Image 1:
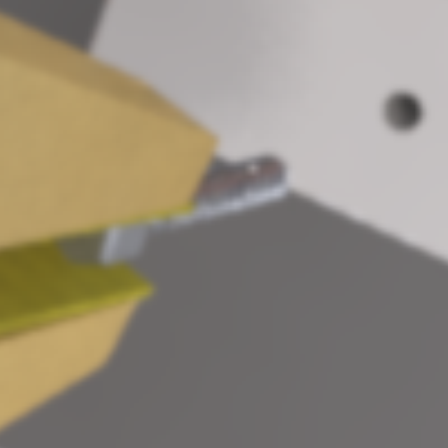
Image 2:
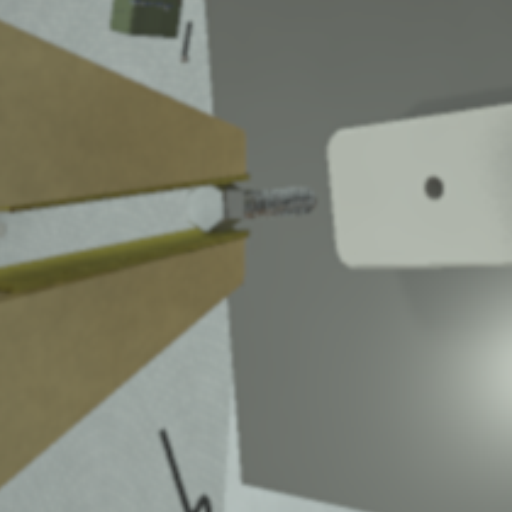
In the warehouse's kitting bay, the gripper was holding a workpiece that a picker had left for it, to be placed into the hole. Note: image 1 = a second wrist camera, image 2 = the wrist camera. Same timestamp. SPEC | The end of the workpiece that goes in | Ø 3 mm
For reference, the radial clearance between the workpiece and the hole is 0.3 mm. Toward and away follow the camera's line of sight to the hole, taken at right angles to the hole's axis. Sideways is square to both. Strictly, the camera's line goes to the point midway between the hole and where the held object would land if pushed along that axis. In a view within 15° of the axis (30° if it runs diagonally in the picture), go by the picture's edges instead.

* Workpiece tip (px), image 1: [272, 176]
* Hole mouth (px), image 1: [402, 111]
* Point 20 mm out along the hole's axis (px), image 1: [327, 159]
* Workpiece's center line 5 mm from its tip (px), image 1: [227, 187]
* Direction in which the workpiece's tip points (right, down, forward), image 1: [0.46, -0.03, 0.89]
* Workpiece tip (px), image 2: [306, 200]
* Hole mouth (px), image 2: [434, 188]
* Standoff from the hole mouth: 26.6 mm
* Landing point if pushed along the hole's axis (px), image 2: [442, 184]
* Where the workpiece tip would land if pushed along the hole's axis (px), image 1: [383, 109]
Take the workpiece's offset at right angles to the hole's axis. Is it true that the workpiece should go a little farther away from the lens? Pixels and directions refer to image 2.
Yes
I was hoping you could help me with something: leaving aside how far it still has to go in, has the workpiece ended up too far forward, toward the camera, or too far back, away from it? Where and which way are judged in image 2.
forward
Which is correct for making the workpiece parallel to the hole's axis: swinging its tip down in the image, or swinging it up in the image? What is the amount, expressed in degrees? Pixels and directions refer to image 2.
2 degrees up
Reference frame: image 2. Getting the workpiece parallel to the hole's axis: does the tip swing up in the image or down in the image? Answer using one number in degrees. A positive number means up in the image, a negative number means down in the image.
2
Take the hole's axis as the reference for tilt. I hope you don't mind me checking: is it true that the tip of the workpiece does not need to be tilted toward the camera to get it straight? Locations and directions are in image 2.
No
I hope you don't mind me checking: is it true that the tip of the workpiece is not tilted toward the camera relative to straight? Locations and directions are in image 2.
Yes
